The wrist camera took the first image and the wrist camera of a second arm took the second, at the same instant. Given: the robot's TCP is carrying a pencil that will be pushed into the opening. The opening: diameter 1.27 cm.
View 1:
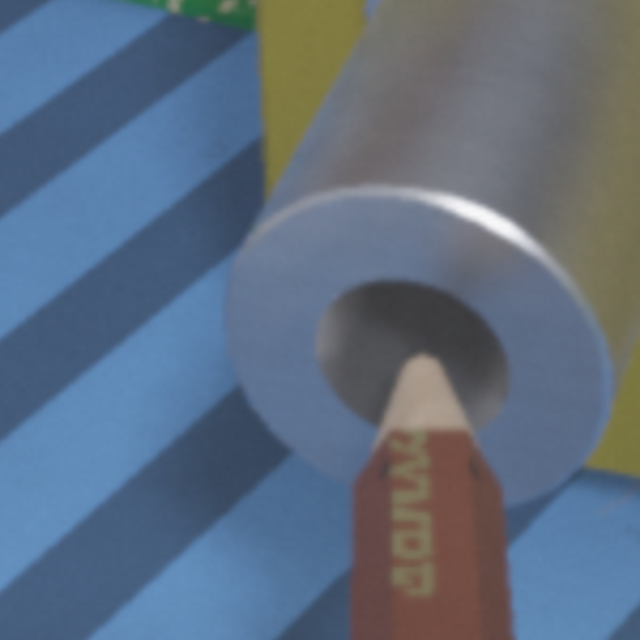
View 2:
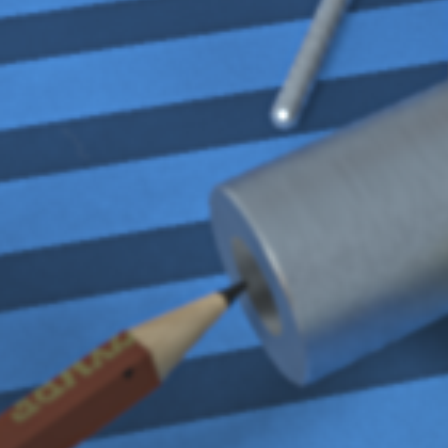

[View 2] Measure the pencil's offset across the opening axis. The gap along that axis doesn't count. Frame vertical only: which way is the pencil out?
Toward the top

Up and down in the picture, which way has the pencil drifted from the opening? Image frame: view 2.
Up

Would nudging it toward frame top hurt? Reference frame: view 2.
Yes

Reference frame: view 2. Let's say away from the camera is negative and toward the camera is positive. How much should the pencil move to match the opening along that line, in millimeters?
-3 mm

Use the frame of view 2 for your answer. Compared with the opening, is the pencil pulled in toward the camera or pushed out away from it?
Pulled in

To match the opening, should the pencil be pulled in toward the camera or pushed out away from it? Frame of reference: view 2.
Pushed out

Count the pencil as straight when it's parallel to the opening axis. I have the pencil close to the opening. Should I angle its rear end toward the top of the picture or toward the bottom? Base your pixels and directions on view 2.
Top

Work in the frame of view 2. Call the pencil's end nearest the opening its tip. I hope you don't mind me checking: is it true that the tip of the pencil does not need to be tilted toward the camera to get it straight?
No
